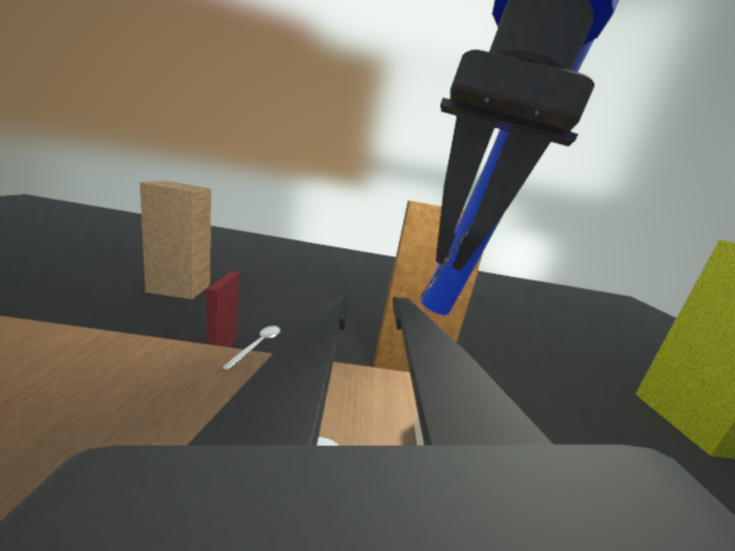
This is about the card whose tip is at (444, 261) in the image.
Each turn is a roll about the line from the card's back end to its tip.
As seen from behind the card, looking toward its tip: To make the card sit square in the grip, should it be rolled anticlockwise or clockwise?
clockwise

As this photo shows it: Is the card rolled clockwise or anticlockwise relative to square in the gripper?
clockwise

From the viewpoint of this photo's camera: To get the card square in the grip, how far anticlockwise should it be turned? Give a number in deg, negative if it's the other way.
13
